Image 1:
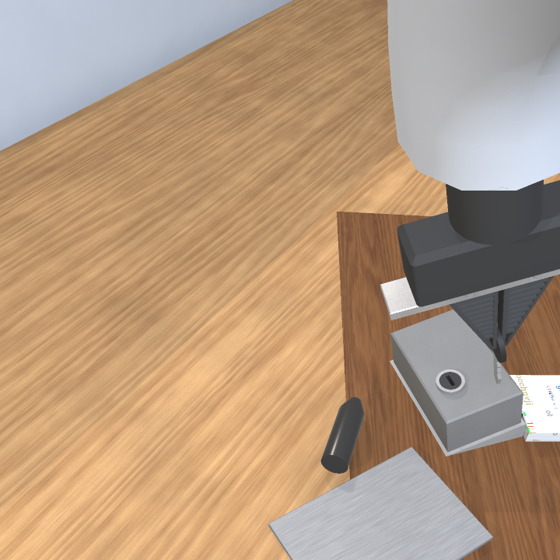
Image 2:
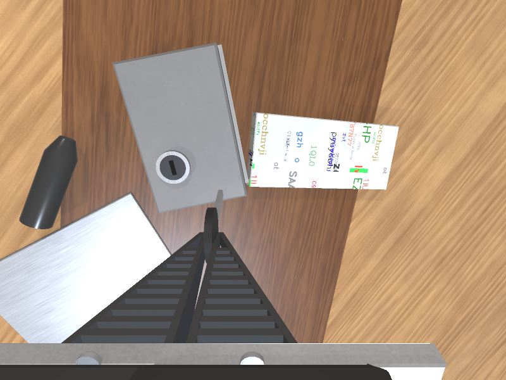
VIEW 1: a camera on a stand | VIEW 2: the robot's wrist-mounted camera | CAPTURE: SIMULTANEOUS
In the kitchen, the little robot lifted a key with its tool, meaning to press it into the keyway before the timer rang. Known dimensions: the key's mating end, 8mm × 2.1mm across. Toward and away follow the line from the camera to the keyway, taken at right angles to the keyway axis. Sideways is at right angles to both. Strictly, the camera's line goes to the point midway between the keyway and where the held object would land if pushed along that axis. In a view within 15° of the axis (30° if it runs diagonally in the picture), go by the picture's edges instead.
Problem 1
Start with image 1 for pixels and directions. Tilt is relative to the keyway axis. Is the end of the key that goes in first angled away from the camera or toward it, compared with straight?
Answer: away

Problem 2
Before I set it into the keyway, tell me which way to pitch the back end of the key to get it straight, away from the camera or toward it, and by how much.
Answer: Away from the camera by 5.3°

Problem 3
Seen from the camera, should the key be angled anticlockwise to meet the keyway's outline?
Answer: Yes

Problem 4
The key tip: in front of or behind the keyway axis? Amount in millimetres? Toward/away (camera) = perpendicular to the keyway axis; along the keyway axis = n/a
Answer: In front, 4.5 mm

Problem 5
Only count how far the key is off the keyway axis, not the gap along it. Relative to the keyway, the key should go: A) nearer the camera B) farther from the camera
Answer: B
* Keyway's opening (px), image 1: [450, 380]
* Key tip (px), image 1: [497, 382]
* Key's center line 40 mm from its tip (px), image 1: [497, 345]
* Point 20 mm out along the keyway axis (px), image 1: [449, 361]
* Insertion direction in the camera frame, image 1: [0.18, 0.70, 0.69]
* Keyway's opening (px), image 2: [172, 167]
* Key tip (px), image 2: [221, 194]
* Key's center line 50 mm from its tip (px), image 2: [209, 244]
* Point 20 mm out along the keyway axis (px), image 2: [165, 178]
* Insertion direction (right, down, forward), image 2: [-0.07, -0.32, 0.95]
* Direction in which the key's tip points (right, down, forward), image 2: [0.00, -0.39, 0.92]
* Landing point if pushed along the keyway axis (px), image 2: [221, 190]
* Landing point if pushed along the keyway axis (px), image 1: [497, 388]
